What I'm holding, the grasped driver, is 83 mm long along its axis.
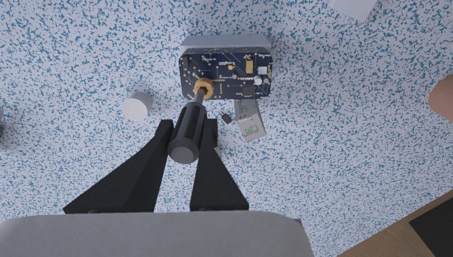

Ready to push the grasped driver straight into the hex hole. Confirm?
Not yet. Tilt the grasped driver's back end 3° towards the camera, pivoting on its leading end. Shift the grasped driver 2 mm right and 2 mm towards the camera. Then guide it straight in.

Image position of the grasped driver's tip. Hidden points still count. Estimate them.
[200, 92]

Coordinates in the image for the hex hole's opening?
[203, 90]

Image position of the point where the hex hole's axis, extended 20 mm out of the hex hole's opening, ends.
[201, 100]

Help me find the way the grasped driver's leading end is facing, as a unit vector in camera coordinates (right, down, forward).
[0.03, -0.55, 0.84]

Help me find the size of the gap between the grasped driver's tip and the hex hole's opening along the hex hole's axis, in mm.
0

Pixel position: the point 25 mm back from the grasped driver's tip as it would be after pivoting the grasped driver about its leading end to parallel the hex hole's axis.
[197, 104]

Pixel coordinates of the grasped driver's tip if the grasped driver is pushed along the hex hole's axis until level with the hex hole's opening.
[200, 92]
